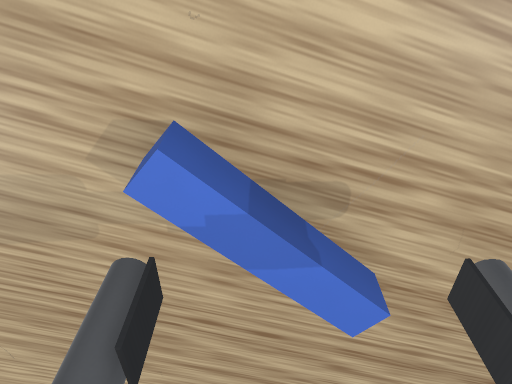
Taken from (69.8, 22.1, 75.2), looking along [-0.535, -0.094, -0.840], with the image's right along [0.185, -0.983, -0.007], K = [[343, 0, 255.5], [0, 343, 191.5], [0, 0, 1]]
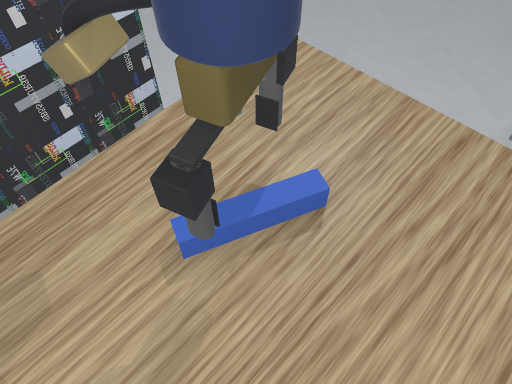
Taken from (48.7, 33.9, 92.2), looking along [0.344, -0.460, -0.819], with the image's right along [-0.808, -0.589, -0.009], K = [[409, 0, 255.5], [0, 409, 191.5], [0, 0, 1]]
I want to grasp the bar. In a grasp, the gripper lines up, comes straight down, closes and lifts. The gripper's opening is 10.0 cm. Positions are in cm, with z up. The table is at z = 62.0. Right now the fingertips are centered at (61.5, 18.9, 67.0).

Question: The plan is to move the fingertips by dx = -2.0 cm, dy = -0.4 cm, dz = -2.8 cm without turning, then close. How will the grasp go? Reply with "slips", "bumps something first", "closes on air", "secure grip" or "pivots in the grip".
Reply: secure grip

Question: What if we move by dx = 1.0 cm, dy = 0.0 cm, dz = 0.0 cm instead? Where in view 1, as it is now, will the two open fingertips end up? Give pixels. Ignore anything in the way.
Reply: (160, 255) and (470, 256)

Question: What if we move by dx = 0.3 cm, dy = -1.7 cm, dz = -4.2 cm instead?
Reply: (220, 205) and (447, 206)

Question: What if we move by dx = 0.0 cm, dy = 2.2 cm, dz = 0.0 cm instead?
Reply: (92, 268) and (393, 269)
